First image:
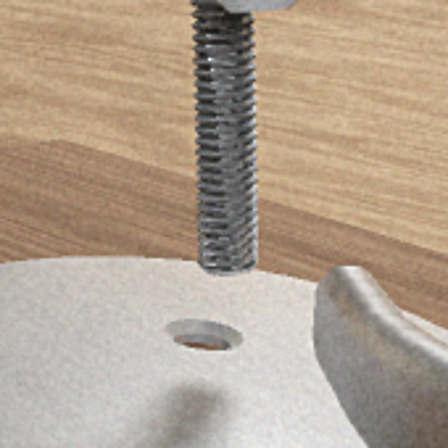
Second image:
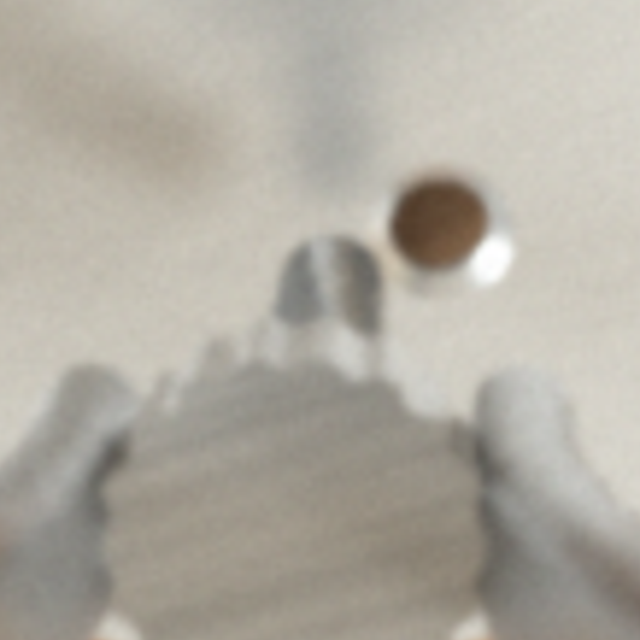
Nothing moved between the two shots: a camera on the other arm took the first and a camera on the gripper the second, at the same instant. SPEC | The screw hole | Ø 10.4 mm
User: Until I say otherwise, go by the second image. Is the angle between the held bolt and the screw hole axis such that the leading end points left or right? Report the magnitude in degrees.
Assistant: 1° right
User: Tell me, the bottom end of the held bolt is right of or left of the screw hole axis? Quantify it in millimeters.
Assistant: 10.5 mm left
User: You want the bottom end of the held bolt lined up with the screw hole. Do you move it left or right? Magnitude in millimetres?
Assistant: 10.5 mm right
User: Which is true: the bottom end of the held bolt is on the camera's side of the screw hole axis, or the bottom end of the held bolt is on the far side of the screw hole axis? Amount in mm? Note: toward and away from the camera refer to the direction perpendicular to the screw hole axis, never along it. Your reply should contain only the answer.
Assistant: 2.1 mm to the camera's side
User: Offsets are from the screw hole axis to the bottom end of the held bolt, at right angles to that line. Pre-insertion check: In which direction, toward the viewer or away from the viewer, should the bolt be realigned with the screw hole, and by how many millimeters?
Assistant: Away from the viewer, 2.1 mm
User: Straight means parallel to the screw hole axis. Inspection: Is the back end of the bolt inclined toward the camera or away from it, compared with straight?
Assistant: The back end is inclined 9° toward the camera.
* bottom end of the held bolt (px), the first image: (227, 265)
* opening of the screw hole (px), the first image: (203, 334)
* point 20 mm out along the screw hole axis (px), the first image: (217, 223)
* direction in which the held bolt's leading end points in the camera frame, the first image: [0.06, 0.92, 0.38]
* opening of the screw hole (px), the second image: (440, 233)
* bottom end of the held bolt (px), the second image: (333, 284)
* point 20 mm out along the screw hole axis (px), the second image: (450, 315)
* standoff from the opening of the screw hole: 16.2 mm
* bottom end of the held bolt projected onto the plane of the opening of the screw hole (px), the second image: (333, 220)
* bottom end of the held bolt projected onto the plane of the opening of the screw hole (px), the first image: (215, 358)
